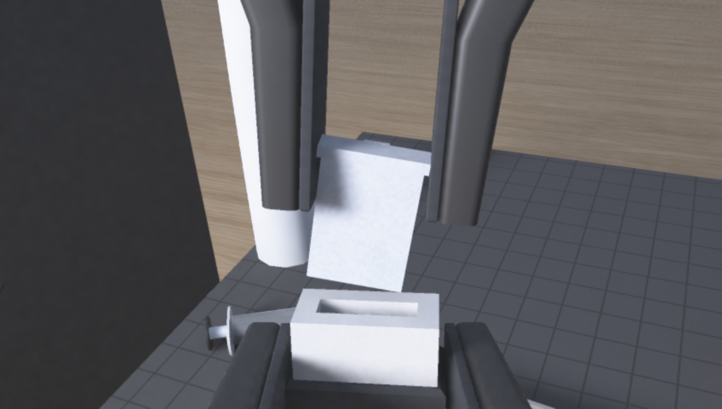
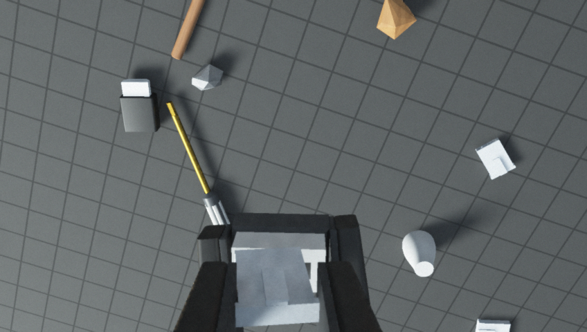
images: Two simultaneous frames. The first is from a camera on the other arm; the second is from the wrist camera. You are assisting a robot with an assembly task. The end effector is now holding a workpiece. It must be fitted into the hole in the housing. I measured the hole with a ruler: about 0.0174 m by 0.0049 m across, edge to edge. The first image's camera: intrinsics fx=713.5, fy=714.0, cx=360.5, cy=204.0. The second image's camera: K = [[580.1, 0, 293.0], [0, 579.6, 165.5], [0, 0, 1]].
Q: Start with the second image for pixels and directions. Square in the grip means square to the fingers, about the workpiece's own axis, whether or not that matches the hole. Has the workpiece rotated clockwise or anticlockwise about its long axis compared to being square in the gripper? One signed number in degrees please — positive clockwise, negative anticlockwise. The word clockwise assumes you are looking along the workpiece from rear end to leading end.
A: 0.1

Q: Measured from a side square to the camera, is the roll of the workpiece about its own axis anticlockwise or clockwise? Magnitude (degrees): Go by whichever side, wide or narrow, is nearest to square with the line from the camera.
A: 8.8° clockwise

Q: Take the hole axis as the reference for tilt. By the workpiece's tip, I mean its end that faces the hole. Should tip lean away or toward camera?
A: away

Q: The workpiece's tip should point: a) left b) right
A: b

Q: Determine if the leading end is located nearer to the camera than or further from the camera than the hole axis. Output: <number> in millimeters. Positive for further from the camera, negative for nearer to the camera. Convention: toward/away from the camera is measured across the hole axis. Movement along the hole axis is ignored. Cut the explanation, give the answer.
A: -5
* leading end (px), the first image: [354, 278]
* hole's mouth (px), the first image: [367, 307]
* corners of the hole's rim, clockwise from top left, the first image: [320, 299], [417, 303], [416, 317], [315, 312]
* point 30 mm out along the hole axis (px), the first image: [366, 141]
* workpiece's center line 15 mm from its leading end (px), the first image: [366, 205]
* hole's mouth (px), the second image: [278, 270]
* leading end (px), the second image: [267, 255]
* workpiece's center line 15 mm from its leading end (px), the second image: [273, 287]
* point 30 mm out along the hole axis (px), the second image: [271, 330]
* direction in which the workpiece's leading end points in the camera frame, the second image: [-0.13, -0.37, 0.92]
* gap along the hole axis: 3 mm
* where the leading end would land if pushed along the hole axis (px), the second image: [268, 251]
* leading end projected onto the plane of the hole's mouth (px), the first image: [355, 292]

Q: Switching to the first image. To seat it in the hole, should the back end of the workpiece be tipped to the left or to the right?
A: left

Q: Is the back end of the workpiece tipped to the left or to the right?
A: right
